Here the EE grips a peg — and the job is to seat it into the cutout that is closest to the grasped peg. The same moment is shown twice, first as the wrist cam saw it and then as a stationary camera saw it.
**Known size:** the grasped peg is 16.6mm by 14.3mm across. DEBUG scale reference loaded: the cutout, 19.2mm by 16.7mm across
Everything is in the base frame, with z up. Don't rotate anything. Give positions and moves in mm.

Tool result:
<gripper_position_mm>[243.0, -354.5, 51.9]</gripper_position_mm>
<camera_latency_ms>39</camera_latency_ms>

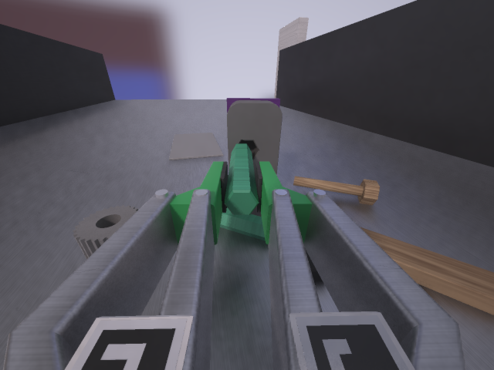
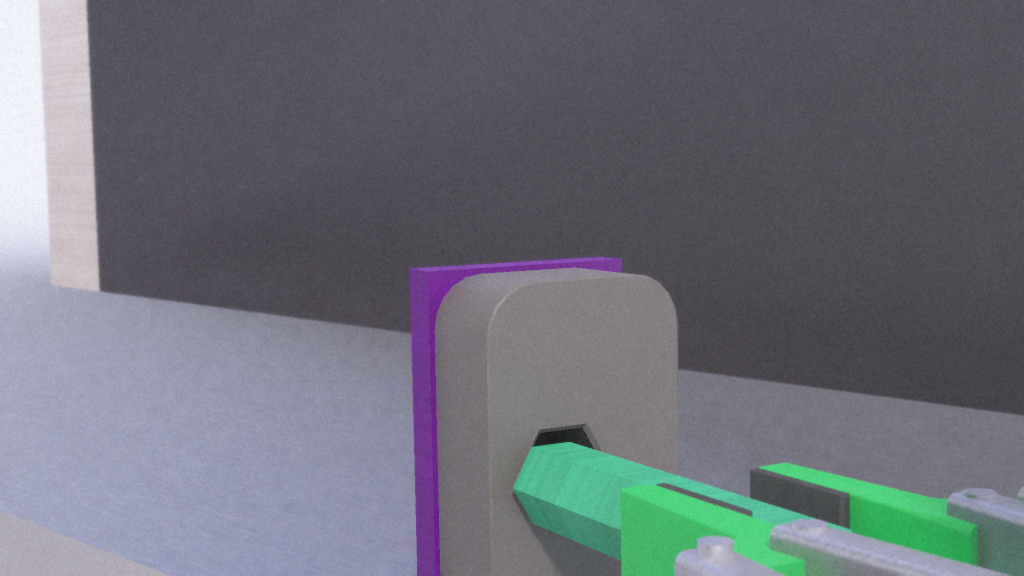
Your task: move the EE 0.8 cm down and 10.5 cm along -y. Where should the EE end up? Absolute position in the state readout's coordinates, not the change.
[243.0, -459.5, 43.9]
